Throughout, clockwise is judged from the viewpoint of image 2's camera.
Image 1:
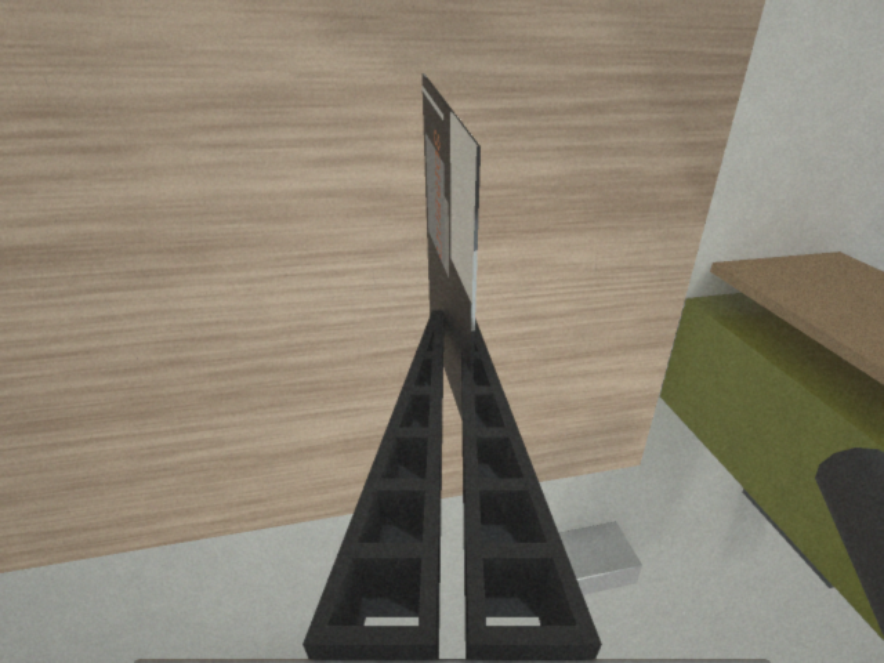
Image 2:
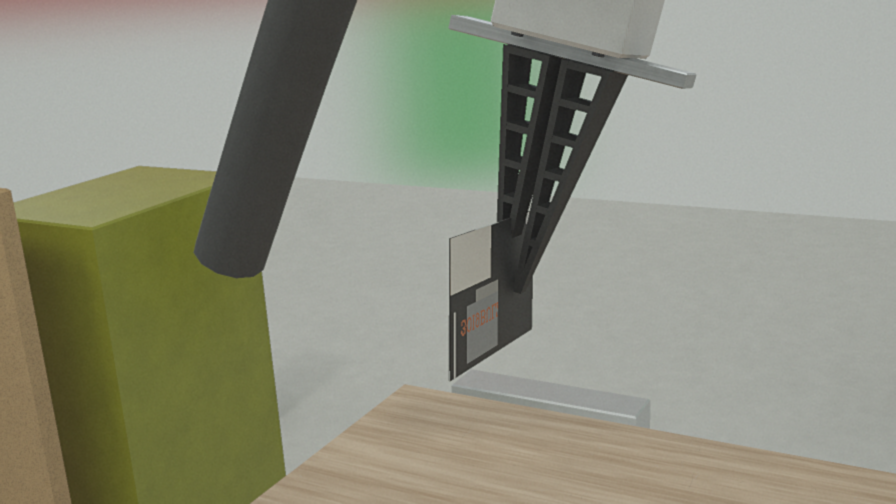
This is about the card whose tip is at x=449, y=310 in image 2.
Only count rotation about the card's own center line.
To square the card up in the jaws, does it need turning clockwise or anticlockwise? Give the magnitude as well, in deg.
clockwise, 13.6°
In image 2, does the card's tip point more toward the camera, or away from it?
toward
